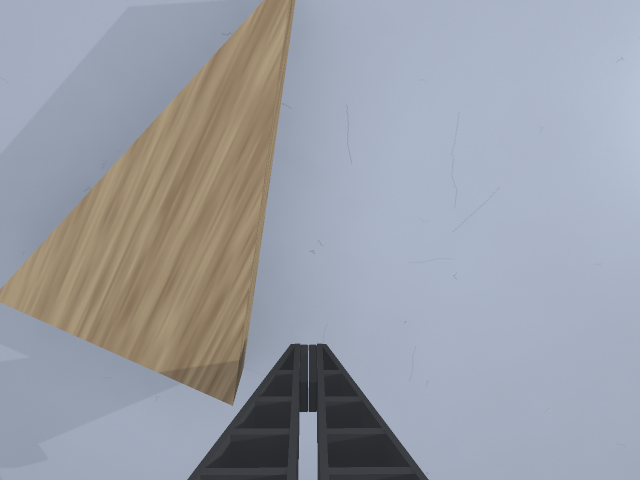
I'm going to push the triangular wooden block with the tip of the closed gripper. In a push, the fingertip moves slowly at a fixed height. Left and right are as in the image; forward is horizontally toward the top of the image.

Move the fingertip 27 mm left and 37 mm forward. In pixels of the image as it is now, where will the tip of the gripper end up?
(215, 242)

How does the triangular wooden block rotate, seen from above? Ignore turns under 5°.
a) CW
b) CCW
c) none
c
